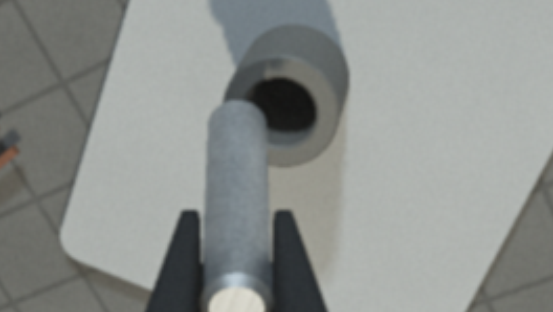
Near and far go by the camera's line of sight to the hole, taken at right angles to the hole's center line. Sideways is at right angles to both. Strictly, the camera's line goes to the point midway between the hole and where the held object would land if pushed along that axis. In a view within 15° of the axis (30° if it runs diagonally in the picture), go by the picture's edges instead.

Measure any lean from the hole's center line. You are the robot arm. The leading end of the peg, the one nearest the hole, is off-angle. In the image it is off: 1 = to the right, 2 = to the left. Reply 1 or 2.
2
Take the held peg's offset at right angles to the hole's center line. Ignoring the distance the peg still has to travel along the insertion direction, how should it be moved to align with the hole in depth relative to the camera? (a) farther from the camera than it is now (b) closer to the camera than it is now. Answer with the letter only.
b
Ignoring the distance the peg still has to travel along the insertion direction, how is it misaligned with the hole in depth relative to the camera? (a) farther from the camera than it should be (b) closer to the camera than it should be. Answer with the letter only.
a
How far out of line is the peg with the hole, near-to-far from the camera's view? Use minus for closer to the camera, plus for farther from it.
+2 mm
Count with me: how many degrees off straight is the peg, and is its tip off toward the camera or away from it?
3 degrees, toward the camera.
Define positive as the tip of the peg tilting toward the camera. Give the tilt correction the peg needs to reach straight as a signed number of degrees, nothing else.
-3
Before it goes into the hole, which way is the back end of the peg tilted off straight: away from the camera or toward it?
The back end is tilted 3° away from the camera.
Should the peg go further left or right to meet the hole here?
right
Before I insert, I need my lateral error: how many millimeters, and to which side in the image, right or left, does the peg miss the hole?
5 mm, left
